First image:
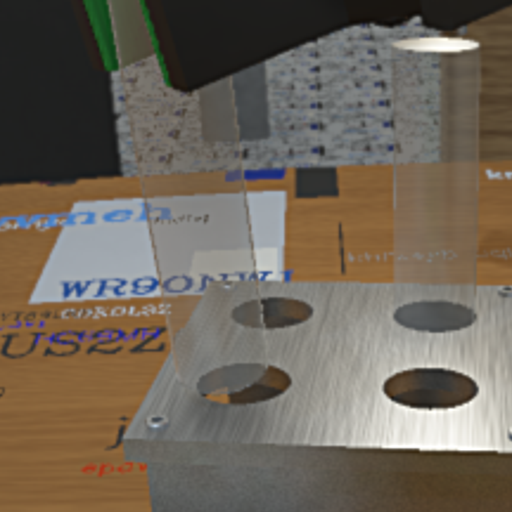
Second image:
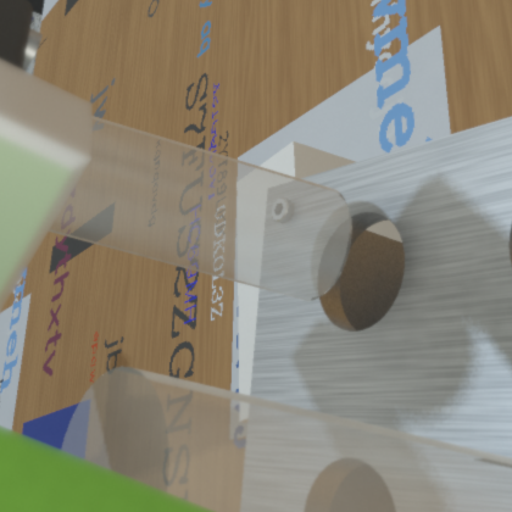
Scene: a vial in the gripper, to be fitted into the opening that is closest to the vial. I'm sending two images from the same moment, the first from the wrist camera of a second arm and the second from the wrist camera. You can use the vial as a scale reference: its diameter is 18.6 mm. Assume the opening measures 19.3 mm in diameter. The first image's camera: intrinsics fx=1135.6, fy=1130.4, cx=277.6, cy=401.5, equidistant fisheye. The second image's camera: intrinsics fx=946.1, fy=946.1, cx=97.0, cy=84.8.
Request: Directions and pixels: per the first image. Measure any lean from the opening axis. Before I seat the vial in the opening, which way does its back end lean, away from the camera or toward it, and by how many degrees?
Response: Toward the camera, by 11 degrees.
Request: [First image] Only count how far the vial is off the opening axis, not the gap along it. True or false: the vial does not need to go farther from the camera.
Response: False
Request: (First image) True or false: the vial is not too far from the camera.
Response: True
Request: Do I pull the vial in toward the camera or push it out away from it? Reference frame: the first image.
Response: Push it out away from the camera, 3 mm.
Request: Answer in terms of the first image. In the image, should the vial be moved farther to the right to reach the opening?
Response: Yes
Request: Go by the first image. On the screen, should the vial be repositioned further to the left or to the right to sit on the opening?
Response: It should be repositioned further to the right.
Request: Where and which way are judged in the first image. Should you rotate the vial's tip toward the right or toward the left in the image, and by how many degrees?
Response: Toward the left, 4°
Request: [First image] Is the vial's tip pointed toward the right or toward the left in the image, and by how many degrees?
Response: Toward the right, 4°
